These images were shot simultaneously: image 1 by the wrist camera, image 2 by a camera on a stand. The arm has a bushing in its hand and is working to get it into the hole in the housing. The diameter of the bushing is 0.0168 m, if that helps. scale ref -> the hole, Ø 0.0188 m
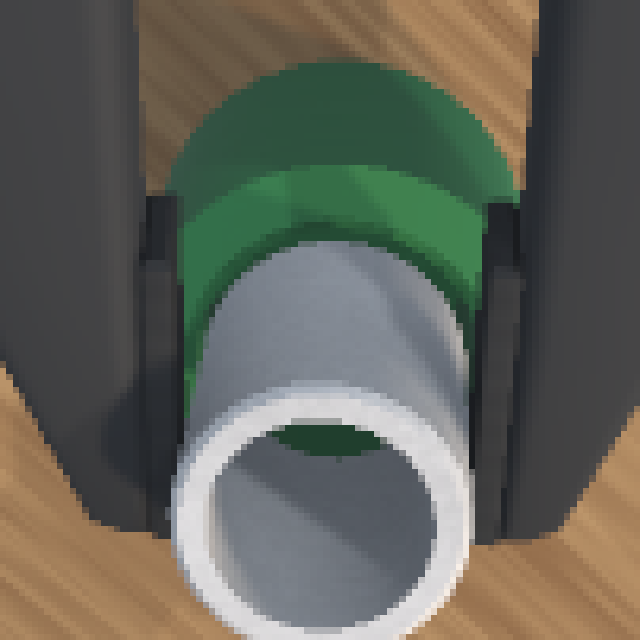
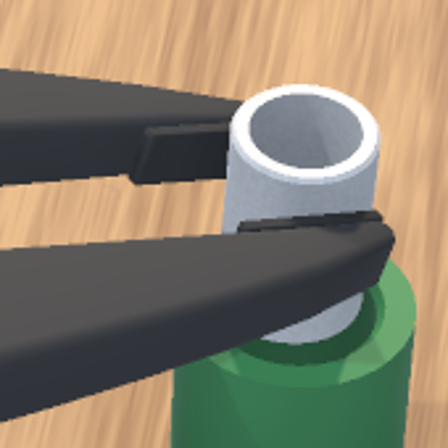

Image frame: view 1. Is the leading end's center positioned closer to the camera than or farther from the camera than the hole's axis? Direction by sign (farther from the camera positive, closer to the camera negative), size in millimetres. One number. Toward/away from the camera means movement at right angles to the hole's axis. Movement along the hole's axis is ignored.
-1.4
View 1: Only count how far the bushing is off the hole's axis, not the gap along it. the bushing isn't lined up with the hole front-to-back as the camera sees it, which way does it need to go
back, away from the camera
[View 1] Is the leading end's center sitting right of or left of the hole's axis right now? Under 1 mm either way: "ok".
ok
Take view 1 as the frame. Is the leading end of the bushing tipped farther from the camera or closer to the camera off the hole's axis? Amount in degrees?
Closer, 1°
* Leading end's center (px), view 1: (334,366)
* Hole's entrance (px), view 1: (338,371)
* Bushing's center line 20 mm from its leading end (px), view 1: (323,494)
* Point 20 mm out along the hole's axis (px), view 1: (337,493)
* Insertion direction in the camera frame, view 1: [0.02, -0.42, 0.91]
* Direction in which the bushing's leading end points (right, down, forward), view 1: [0.05, -0.43, 0.90]
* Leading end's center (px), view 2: (289,293)
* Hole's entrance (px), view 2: (296,304)
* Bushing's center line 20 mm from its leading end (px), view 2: (302,161)
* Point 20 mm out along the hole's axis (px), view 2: (305,172)
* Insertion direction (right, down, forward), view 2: [-0.02, 0.67, 0.74]
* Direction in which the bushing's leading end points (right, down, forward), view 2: [-0.04, 0.66, 0.75]
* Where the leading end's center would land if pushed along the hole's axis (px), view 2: (288,310)
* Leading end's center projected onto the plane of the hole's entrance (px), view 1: (334,352)
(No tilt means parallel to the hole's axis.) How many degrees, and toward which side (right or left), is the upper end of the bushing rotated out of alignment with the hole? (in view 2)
2° to the right
